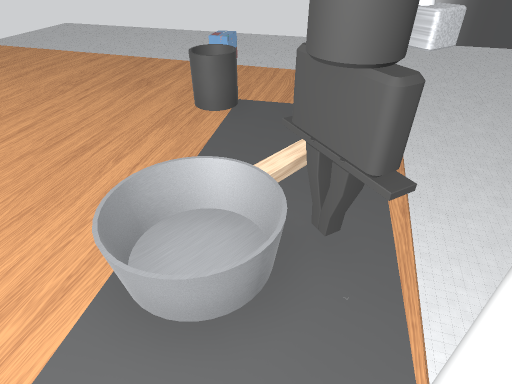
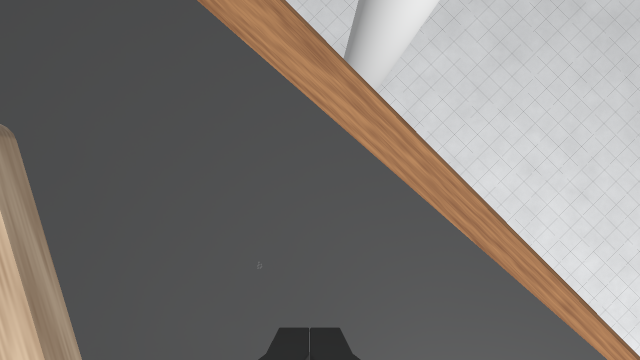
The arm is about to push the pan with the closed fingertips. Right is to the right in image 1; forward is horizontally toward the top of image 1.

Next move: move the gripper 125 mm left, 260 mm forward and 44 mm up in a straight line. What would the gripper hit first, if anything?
The pan
